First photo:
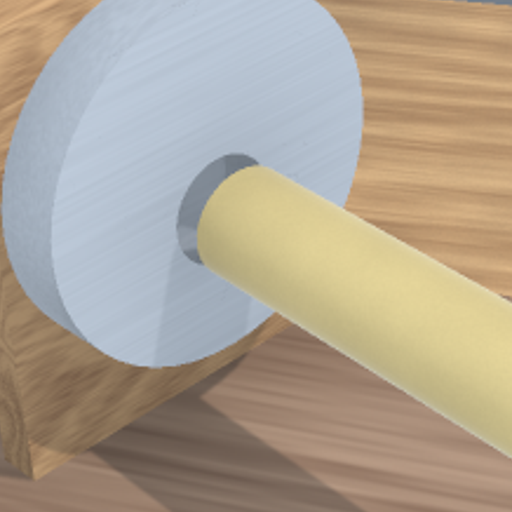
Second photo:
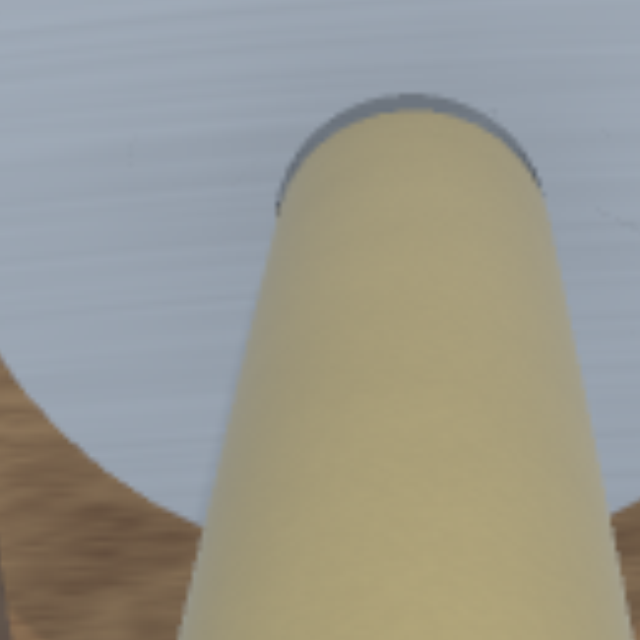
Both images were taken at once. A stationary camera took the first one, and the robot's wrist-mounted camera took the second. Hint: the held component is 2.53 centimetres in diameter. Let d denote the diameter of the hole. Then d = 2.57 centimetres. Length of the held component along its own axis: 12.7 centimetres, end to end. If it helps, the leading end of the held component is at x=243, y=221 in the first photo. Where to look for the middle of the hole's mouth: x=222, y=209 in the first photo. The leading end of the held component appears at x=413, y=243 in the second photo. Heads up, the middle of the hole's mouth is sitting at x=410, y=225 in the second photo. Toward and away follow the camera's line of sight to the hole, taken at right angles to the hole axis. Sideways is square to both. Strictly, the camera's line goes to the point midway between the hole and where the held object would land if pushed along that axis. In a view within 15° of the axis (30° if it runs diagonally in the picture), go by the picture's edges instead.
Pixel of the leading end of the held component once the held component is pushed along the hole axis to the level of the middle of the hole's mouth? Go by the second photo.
x=410, y=225
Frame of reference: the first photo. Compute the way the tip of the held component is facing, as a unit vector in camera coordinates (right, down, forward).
[-0.69, -0.33, 0.65]
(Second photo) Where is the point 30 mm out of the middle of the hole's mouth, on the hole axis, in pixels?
x=422, y=313
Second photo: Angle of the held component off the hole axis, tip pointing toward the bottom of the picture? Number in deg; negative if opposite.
0
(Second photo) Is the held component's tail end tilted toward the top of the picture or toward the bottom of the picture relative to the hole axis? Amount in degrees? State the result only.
0°
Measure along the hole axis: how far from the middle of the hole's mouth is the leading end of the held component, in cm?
0.68 cm
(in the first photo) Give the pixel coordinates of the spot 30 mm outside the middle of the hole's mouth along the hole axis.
x=318, y=261
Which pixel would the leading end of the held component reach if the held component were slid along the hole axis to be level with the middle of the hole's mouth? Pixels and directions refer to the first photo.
x=222, y=209
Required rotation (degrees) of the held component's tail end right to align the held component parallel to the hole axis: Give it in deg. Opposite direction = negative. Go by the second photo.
2
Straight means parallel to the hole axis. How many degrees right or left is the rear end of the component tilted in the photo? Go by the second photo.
2° left.
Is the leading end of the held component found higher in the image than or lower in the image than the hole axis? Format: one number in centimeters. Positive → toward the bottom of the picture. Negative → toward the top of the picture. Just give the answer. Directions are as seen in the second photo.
0.01
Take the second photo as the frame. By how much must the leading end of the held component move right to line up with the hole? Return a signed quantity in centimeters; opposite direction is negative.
0.00
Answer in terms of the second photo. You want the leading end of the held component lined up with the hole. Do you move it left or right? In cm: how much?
0.00 cm
